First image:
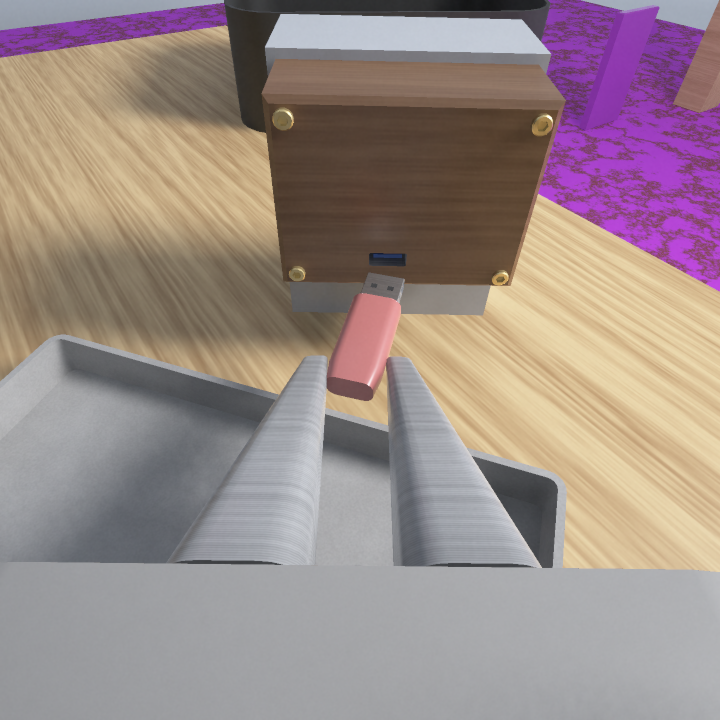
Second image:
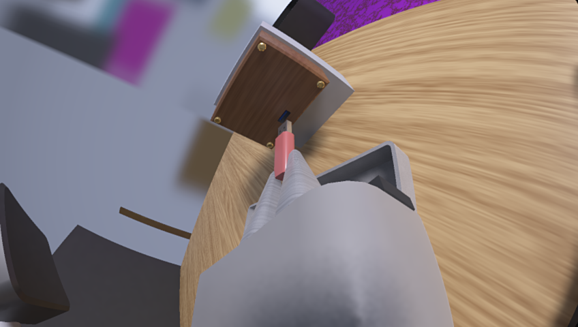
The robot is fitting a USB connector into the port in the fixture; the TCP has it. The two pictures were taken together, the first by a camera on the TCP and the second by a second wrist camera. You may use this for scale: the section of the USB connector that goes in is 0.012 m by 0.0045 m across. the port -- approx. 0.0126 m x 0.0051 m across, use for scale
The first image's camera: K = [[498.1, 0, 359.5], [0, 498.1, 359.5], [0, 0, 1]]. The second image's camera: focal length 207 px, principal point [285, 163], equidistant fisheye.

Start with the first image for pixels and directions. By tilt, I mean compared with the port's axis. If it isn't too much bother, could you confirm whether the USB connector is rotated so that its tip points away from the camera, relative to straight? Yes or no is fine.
No
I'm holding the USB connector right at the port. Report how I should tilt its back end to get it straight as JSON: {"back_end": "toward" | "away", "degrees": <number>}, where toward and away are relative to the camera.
{"back_end": "toward", "degrees": 5}
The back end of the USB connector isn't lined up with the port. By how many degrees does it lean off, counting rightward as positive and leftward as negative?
-15°
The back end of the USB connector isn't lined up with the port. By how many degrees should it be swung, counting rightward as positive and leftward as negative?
+15°
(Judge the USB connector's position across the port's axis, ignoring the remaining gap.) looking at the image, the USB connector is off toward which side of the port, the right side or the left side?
the left side
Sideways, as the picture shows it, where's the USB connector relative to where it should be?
Too far left
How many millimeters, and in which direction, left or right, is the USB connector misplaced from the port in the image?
0.9 mm, left
